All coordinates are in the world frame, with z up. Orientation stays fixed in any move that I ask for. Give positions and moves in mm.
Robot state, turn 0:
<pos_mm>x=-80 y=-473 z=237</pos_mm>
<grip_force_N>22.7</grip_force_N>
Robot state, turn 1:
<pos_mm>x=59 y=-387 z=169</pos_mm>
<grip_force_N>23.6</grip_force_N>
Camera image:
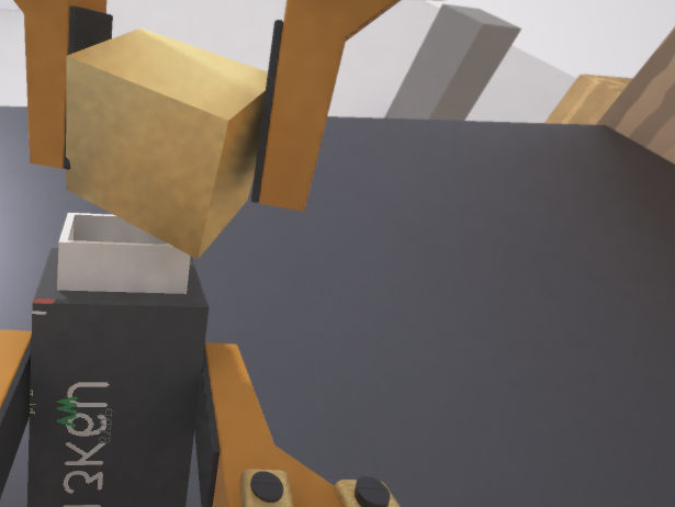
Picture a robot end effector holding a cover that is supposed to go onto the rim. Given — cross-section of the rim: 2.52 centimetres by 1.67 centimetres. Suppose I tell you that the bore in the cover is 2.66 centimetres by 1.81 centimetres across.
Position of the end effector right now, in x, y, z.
x=59 y=-387 z=169
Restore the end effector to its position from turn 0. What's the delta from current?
x=-139 y=-86 z=68
